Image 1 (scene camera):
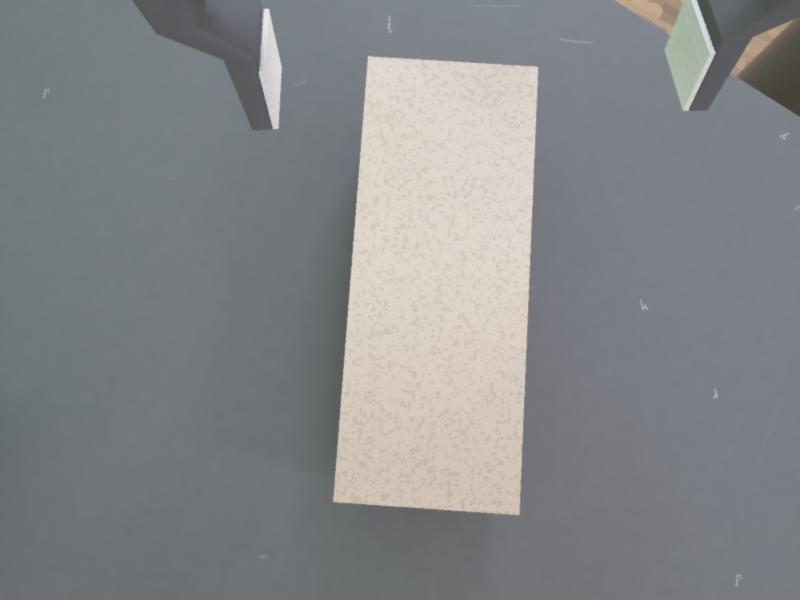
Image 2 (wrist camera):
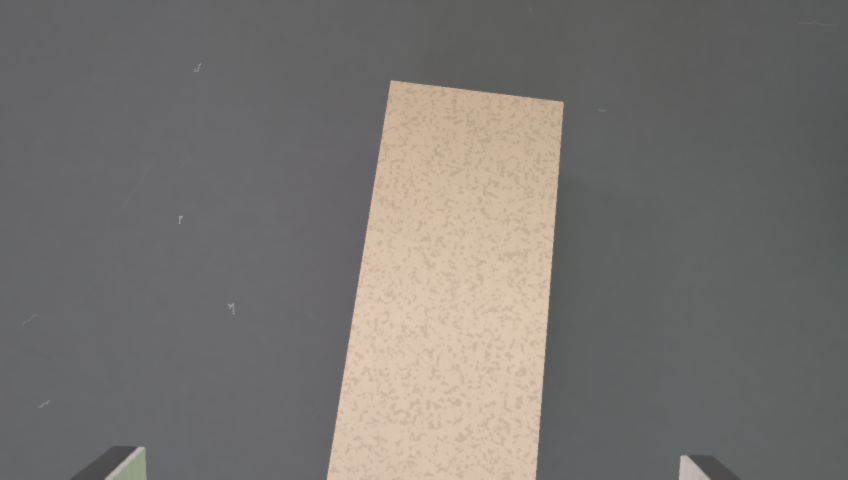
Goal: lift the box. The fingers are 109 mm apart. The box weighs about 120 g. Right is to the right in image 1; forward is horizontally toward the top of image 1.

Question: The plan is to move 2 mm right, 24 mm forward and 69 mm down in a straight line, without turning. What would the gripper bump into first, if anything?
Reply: Nothing
